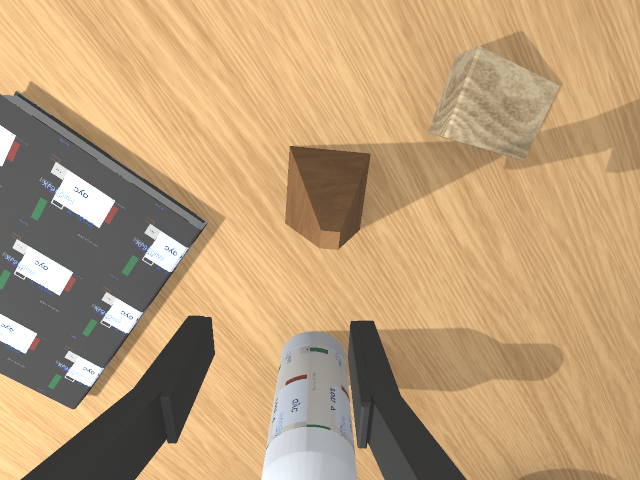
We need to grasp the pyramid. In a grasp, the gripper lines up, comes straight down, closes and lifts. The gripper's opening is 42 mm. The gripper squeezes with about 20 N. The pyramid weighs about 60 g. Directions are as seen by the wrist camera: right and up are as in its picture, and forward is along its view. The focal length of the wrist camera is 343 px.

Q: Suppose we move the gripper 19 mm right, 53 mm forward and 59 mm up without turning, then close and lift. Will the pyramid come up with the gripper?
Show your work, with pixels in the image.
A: Open fingertips: (288, 176) and (379, 179)
Their height above the table: 66 mm
Way in: clear.
Between the pads: nothing. They close 3 mm to the side of it.
Answer: No.

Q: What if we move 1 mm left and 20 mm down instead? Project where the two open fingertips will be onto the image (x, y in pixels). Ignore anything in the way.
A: (212, 401) and (347, 404)

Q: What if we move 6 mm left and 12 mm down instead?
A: (195, 375) and (331, 379)

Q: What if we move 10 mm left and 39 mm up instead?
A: (181, 210) and (316, 215)

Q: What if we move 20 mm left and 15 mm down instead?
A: (149, 383) and (284, 386)
